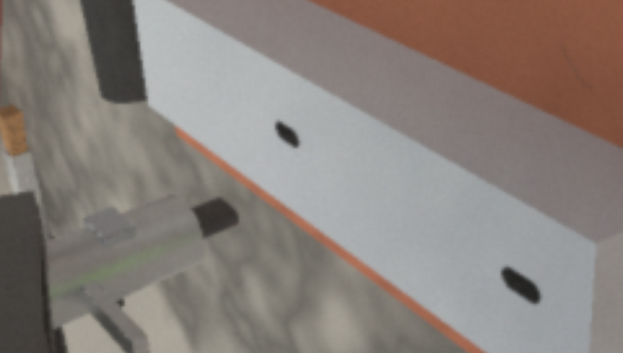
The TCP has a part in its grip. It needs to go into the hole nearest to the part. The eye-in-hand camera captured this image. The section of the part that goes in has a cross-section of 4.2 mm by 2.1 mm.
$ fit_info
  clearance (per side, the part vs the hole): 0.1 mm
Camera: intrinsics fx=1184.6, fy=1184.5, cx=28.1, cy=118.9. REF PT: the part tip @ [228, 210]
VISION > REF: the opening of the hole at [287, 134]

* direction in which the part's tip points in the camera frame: [0.90, -0.33, 0.29]
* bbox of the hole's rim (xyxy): [275, 121, 299, 147]
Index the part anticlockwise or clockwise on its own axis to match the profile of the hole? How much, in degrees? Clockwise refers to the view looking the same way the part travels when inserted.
Hard to tell from this view: somewhere between 21 degrees clockwise and 8 degrees anticlockwise. A closer look or another angle would help.
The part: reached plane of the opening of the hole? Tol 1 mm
no
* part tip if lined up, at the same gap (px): [179, 177]
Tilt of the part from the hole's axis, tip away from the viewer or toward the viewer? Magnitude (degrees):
0 degrees
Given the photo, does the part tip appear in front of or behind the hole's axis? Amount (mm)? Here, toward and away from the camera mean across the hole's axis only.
8.6 mm in front
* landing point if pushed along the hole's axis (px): [342, 162]
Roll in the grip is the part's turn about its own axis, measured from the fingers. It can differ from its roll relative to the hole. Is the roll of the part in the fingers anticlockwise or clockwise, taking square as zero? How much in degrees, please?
Hard to tell from this view: somewhere between 3 degrees clockwise and 26 degrees anticlockwise. A closer look or another angle would help.
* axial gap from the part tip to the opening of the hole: 14.1 mm
